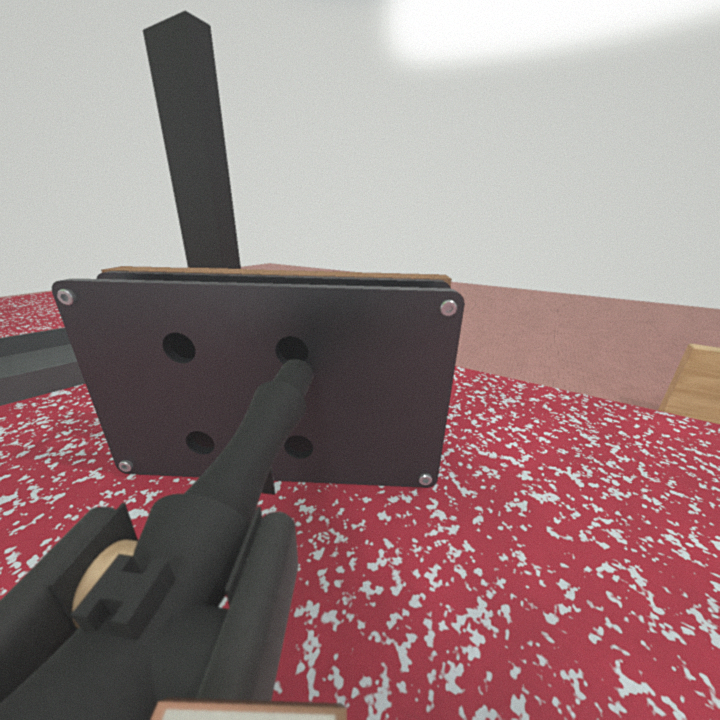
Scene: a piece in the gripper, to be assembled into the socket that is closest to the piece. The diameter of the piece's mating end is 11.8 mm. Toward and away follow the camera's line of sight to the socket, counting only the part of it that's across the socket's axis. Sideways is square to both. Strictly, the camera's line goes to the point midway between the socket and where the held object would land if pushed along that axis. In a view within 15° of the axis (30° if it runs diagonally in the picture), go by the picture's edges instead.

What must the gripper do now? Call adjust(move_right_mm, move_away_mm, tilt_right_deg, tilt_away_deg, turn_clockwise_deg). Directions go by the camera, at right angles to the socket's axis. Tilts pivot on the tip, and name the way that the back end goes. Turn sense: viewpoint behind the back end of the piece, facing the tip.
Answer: adjust(-5.6, -4.7, 2, -6, 0)
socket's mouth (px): [291, 352]
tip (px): [297, 372]
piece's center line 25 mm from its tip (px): [273, 415]
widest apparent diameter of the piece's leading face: 31 px
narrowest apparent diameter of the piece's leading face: 25 px
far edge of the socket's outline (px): [284, 365]
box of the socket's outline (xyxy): [275, 336, 308, 367]
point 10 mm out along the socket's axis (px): [284, 363]
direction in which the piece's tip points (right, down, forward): [0.12, -0.47, 0.88]
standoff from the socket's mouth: 3.1 mm
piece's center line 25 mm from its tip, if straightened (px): [278, 410]
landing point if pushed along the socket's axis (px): [299, 369]
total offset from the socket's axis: 7.3 mm
